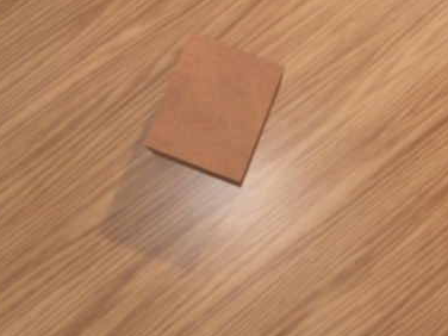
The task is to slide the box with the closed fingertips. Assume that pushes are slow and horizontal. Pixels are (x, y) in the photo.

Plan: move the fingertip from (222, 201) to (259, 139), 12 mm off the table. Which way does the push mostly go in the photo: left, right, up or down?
up

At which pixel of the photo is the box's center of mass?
(216, 112)

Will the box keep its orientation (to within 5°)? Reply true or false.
false
